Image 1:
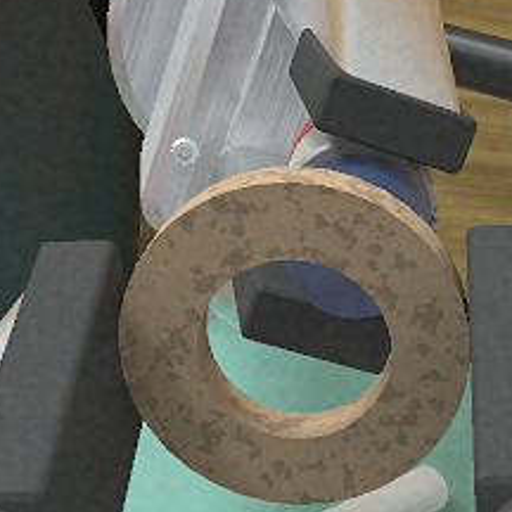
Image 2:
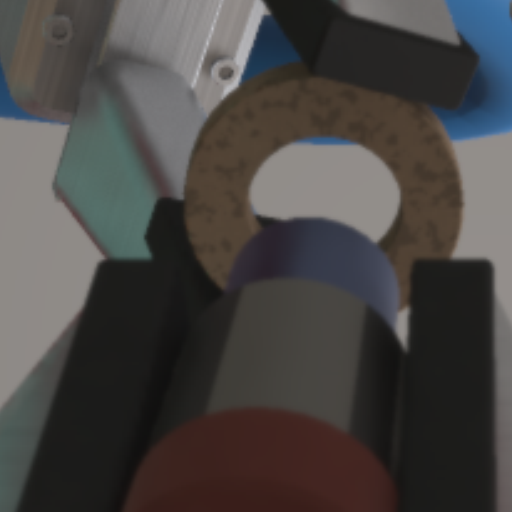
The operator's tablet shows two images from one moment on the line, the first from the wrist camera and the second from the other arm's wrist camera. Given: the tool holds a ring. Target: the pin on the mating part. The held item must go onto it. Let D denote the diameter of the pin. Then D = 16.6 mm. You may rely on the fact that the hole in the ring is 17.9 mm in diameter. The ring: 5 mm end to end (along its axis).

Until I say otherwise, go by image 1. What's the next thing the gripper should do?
Swing the ring's tail end 2° right and 5° towards the camera, pivoting on its leading end. Shift the ring 4.7 mm right and 0.8 mm towards the camera. Then slide it straight on.
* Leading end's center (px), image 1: (300, 329)
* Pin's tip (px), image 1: (355, 250)
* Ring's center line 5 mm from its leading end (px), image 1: (295, 350)
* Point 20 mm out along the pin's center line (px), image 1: (352, 302)
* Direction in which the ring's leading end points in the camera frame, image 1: [0.01, -0.39, 0.92]
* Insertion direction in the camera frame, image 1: [-0.04, -0.32, 0.95]
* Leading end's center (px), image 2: (325, 210)
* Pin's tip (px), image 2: (313, 294)
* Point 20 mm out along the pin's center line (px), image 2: (332, 205)
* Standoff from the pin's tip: 28.1 mm
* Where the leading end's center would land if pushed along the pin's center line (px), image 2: (298, 333)
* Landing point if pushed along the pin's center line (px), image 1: (314, 251)
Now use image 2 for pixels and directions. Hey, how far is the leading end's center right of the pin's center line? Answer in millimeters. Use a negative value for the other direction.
-0.7
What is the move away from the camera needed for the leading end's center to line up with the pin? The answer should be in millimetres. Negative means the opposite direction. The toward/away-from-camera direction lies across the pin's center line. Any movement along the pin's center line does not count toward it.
-4.7
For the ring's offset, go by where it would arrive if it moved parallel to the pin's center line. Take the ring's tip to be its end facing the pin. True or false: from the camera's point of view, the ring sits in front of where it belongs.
False
